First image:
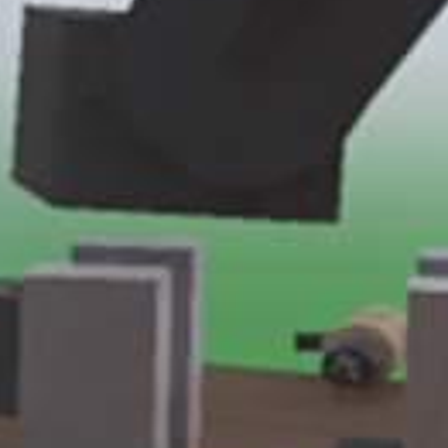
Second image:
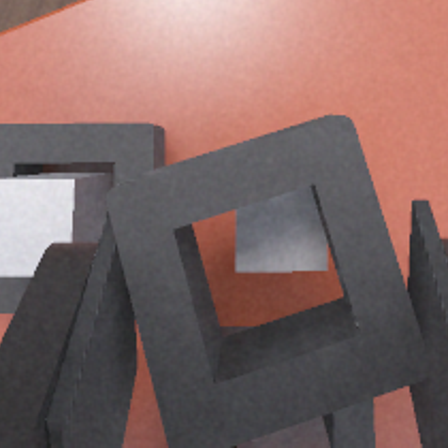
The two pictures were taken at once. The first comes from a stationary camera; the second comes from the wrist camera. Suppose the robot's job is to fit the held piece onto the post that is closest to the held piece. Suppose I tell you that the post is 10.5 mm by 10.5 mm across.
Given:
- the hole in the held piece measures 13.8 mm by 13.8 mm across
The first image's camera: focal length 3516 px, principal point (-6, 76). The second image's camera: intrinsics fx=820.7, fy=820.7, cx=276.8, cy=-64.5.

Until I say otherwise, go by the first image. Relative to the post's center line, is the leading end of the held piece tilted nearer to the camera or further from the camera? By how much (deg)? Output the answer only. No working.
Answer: further, 1°

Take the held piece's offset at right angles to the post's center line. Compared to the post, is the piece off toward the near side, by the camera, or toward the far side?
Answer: Toward the near side, 2.2 mm.

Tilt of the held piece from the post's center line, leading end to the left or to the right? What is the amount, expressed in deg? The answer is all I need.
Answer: left, 3°

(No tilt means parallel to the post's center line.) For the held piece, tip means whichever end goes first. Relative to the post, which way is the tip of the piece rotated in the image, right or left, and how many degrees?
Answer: Left, 3 degrees

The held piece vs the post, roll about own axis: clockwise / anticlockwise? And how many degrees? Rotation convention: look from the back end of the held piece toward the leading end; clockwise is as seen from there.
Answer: anticlockwise, 16°

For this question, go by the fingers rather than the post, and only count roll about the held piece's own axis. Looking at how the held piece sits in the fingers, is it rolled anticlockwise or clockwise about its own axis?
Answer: anticlockwise
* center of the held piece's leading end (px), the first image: (169, 203)
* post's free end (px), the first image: (138, 241)
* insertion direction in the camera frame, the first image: [-0.02, 1.00, 0.04]
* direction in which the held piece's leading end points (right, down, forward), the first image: [-0.07, 1.00, 0.05]
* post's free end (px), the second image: (281, 223)
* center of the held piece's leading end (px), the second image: (265, 252)
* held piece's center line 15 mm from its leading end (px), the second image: (265, 280)
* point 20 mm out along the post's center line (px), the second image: (288, 241)
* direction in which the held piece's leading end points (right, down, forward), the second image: [-0.02, 0.21, 0.98]
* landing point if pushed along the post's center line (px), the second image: (265, 249)
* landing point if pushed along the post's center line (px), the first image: (168, 244)

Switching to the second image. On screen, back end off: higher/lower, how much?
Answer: Lower, 3°
